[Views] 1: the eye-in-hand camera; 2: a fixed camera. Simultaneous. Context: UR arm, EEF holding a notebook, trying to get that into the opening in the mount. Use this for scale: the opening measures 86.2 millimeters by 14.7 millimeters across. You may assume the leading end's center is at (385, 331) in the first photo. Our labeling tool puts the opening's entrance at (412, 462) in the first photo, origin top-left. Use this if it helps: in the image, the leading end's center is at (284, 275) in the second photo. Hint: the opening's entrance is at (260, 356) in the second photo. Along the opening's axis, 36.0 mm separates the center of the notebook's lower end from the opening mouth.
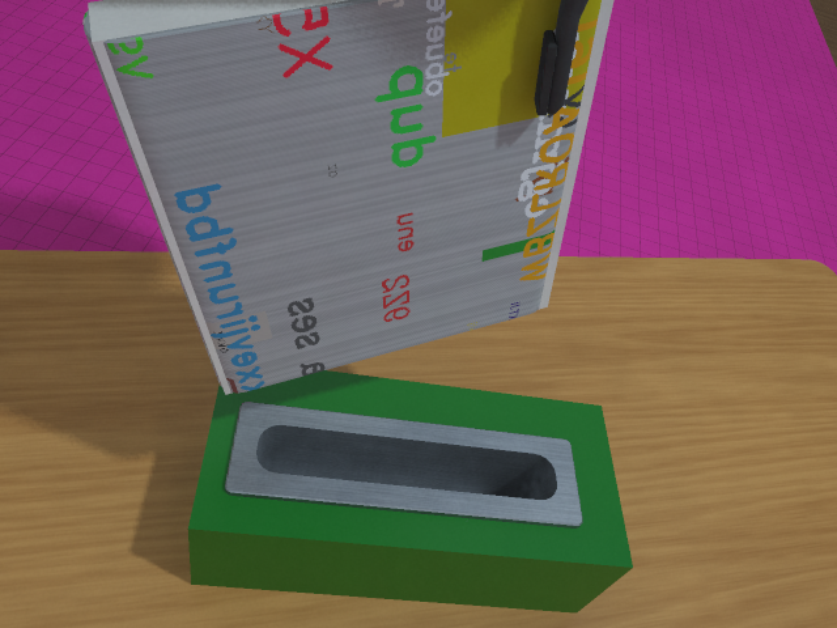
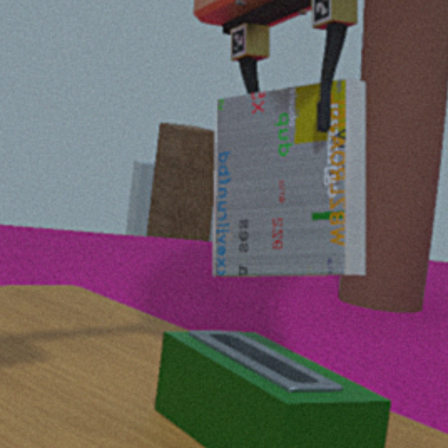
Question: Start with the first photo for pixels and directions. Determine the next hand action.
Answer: Tilt the notebook's top 12° right and 4° to the far side, pivoting on its leading end. Twist it 19° clockwise, as seen from its top. Shift the notebook 19.1 mm right and 11.9 mm to the near side. Then push it straight in.
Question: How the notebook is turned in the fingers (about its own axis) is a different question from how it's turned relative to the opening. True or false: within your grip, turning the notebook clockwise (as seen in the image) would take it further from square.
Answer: False
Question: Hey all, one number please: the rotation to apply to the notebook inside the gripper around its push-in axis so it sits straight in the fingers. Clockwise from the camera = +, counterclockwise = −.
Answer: 19°
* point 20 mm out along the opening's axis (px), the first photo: (428, 426)
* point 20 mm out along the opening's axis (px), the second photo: (265, 314)
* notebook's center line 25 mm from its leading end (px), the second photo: (285, 223)
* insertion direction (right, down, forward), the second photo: [-0.12, 0.99, 0.10]
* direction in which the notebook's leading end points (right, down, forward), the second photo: [-0.02, 1.00, -0.10]
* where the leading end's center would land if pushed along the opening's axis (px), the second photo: (275, 348)
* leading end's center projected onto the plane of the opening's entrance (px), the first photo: (362, 405)
